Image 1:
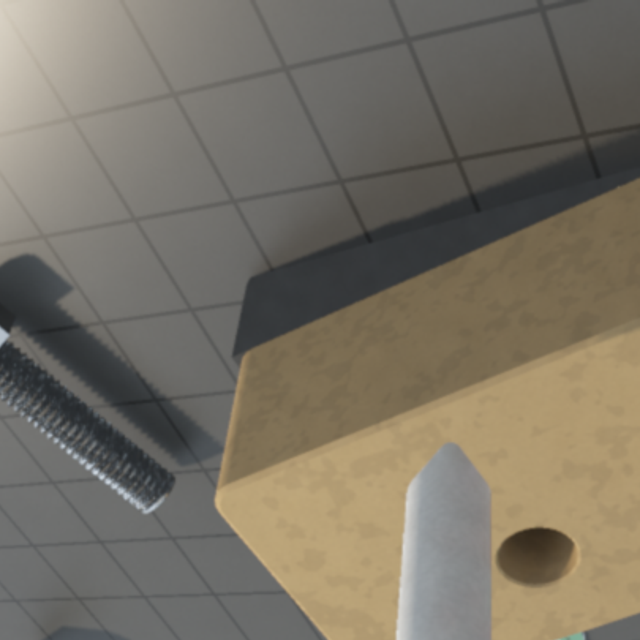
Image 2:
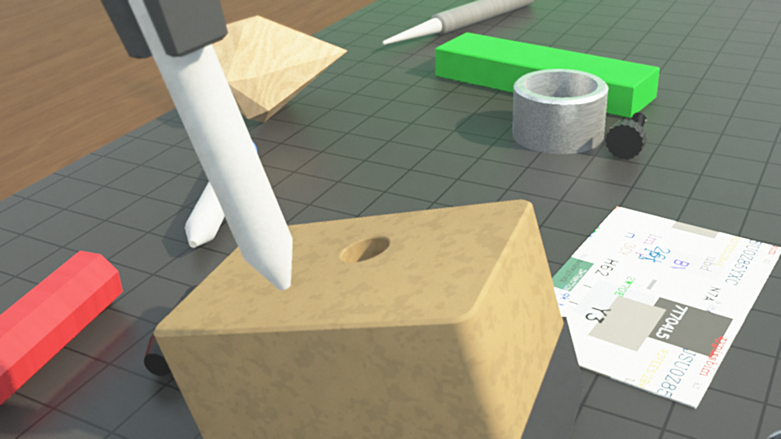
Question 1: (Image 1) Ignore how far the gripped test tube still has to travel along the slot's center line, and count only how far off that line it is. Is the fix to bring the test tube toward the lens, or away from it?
Away from the lens, 29 mm.
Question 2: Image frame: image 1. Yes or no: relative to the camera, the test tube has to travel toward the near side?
No
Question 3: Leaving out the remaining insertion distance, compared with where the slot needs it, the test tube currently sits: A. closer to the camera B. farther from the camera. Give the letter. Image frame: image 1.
A
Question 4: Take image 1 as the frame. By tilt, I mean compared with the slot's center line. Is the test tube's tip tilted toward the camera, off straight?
No.
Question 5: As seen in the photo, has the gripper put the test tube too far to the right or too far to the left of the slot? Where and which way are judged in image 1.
It has put it too far to the left.
